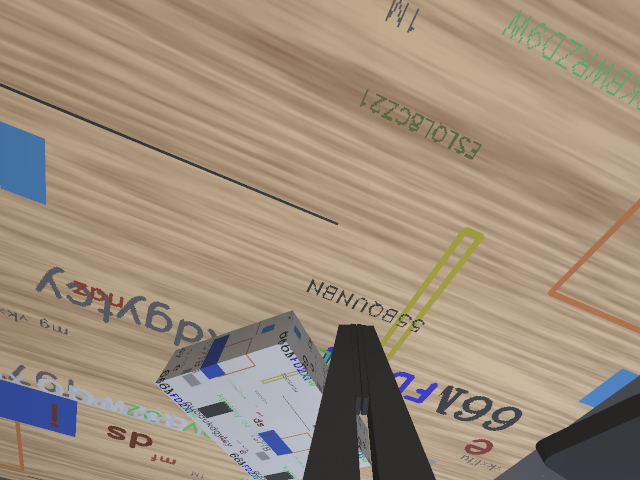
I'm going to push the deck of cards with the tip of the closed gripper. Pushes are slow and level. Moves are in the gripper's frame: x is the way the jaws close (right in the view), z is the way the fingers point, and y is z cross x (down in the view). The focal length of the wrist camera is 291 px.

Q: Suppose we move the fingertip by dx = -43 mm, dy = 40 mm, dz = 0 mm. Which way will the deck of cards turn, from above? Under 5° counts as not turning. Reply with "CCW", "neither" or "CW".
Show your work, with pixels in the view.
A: The push goes from (355, 331) to (258, 392).
In the view, it goes mostly left.
The center of mass is at (274, 408). Projected to the push's height, it's at (272, 418).
The push's line passes above the center of mass.
Pushing left, above the center of mass, turns it counterclockwise.
Answer: CCW
